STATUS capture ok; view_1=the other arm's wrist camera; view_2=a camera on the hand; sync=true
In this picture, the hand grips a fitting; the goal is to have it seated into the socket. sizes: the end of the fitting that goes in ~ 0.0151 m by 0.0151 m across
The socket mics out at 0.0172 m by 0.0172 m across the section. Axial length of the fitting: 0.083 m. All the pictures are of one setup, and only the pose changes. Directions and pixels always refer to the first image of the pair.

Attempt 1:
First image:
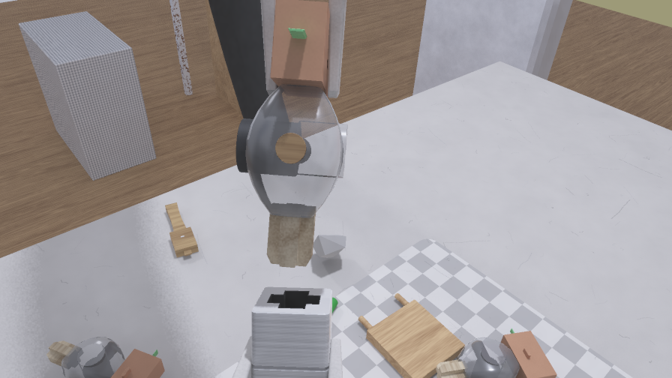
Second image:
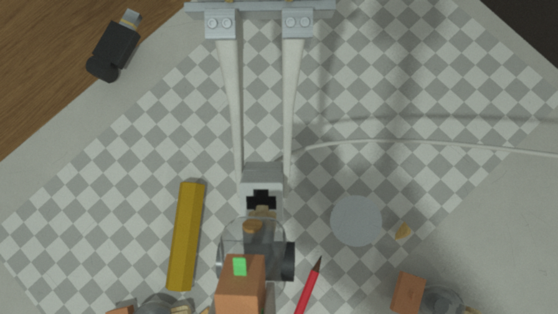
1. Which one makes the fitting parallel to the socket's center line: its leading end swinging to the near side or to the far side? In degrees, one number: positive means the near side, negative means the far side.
-4.0

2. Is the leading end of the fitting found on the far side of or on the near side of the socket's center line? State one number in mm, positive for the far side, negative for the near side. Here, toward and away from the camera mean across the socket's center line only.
1

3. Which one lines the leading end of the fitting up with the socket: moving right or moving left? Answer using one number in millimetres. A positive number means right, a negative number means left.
2

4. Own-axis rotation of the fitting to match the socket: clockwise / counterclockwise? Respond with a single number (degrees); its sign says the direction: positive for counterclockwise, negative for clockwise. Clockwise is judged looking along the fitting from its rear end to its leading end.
0.2
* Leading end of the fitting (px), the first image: (289, 263)

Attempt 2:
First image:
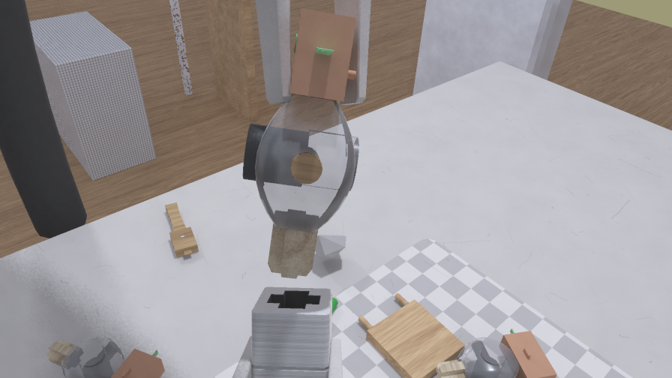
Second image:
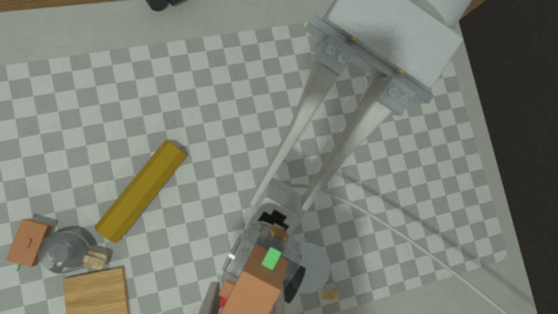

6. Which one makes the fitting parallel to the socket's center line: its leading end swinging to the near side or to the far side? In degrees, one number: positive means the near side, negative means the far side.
3.2

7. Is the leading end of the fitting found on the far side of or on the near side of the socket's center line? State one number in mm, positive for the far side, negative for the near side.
1

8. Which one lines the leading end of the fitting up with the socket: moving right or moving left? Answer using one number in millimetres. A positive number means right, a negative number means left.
2

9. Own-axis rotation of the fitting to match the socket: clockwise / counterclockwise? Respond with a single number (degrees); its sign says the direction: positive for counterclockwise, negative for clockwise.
-6.9
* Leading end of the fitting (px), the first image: (288, 271)

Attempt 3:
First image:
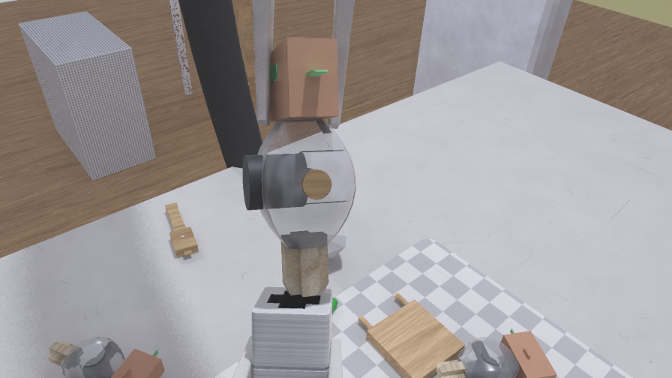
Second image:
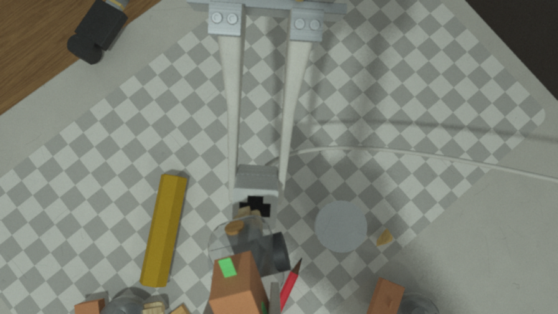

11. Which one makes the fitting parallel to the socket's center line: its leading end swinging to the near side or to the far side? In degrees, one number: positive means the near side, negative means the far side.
-2.0

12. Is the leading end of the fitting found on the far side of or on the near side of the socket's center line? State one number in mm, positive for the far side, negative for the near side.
3

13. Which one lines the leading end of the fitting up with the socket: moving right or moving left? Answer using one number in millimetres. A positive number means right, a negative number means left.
-4

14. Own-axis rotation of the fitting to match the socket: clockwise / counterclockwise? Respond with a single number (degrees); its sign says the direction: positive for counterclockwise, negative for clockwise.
-19.2
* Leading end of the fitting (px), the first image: (305, 291)

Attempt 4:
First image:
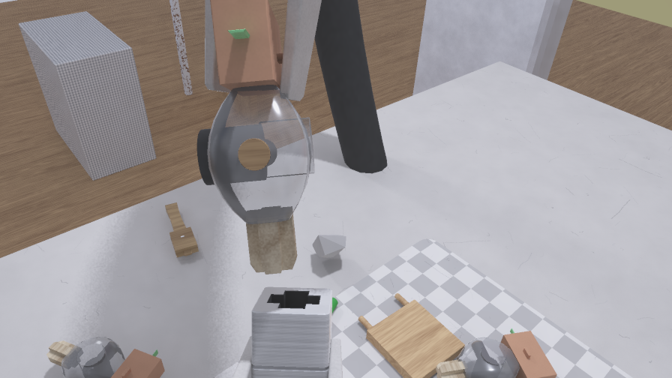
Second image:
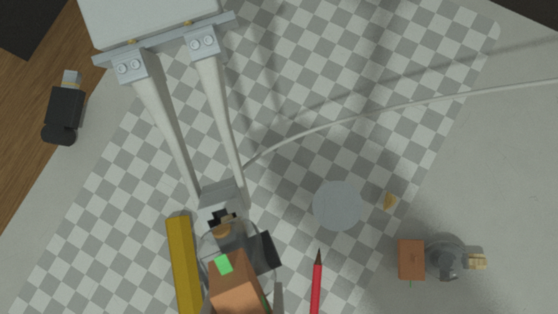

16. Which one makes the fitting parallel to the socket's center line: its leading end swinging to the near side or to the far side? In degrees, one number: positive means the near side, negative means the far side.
-2.1

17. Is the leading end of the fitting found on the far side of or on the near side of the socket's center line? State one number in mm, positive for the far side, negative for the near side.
-3

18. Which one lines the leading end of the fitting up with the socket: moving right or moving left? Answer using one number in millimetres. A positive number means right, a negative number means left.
7

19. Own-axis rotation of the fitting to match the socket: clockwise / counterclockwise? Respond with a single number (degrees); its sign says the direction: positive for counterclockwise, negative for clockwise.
-2.8
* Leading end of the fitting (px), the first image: (275, 269)

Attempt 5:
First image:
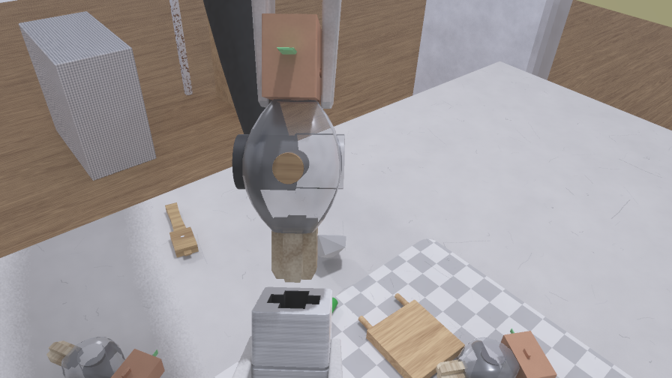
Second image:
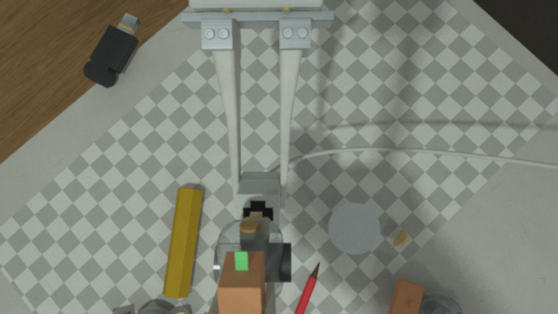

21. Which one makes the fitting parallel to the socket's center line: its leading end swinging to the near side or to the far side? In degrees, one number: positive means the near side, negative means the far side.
0.0

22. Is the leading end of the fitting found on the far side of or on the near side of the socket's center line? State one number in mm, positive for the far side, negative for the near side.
0

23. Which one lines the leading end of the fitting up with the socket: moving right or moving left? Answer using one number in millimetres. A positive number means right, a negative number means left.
0

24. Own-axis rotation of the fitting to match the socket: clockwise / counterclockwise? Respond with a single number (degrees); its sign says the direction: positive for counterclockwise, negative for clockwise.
0.0
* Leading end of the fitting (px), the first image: (294, 277)

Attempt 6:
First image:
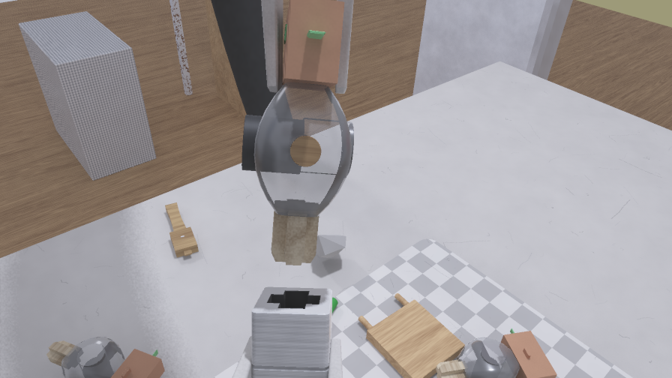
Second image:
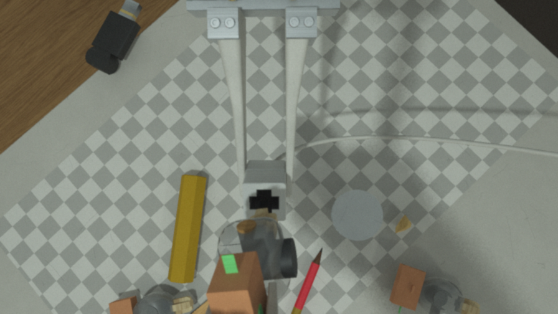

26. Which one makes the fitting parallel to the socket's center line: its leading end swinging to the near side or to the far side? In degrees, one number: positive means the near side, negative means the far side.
0.3

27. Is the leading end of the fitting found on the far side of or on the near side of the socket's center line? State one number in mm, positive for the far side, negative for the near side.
2

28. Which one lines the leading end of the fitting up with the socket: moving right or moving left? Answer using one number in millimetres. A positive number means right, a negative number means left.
1

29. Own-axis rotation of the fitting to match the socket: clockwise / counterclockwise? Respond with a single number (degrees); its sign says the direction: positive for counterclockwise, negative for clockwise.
-9.4
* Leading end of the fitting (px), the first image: (292, 260)
